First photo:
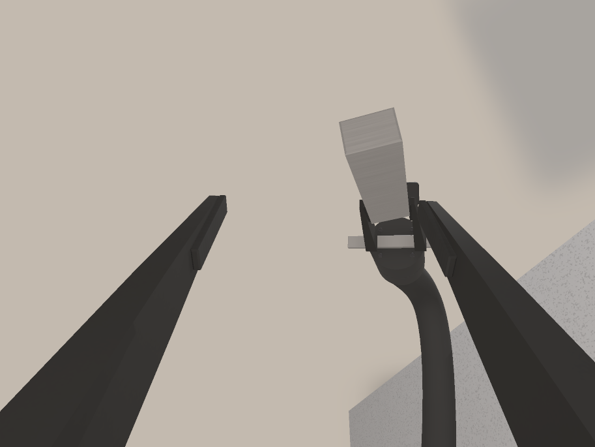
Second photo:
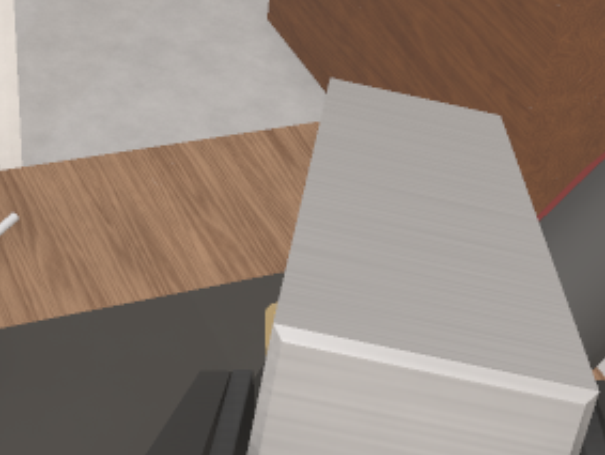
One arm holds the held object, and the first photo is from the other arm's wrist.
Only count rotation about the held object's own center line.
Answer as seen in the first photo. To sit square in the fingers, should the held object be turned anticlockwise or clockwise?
Clockwise

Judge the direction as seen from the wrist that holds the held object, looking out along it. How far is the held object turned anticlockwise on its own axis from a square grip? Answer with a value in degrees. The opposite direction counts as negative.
-11

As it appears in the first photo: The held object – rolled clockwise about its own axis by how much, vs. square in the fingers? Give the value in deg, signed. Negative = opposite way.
-11

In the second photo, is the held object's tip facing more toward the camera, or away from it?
Away

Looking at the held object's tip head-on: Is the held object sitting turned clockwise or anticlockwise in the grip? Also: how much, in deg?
Anticlockwise, 11°
